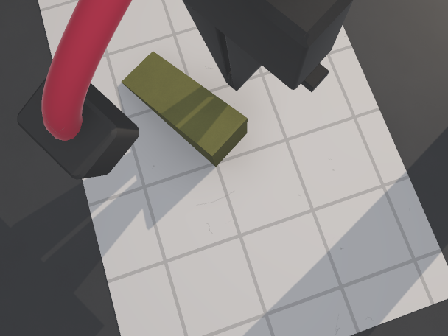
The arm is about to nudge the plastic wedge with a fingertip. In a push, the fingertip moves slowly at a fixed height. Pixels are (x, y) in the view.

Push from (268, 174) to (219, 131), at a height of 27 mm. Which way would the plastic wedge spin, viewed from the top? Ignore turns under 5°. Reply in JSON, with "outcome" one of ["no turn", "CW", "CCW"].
{"outcome": "no turn"}
